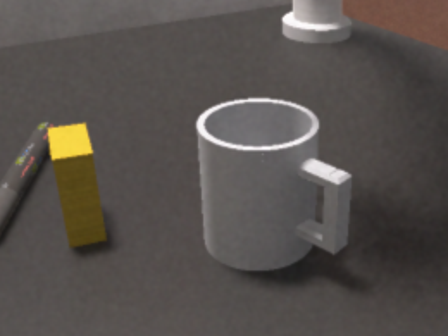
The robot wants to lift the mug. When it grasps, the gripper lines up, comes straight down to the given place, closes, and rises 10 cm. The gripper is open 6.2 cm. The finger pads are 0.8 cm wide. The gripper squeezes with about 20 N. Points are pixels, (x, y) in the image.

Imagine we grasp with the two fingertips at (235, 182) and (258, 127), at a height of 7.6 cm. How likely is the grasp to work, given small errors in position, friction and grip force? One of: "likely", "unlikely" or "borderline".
borderline
